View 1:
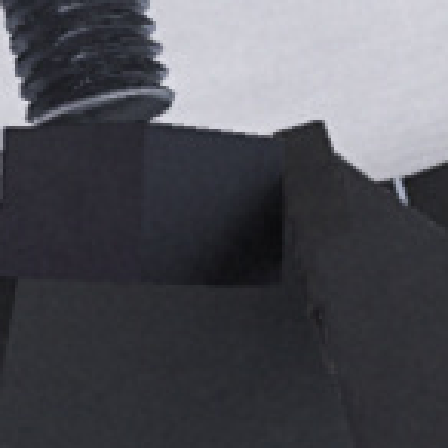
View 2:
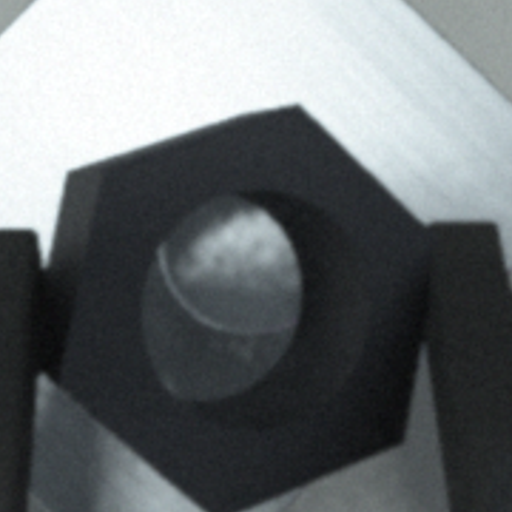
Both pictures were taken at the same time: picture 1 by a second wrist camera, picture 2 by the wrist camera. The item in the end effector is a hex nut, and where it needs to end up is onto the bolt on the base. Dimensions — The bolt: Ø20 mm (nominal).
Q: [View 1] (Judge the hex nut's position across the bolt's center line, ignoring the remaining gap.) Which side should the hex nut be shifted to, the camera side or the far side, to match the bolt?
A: The far side, 5.8 mm.
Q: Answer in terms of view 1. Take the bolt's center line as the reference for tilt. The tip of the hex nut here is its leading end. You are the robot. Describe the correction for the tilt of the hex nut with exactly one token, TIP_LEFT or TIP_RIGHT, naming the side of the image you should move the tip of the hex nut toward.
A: TIP_LEFT
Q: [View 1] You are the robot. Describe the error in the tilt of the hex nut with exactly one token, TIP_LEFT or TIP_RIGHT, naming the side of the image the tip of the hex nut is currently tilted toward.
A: TIP_RIGHT
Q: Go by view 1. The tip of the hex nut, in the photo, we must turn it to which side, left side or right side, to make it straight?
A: left
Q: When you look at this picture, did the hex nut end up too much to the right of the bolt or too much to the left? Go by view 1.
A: right
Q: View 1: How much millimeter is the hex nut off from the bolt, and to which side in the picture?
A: 4.1 mm to the right
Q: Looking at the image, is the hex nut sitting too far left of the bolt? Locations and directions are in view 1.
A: No
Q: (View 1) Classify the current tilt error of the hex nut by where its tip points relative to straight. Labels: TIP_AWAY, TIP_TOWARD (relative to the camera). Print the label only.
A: TIP_TOWARD
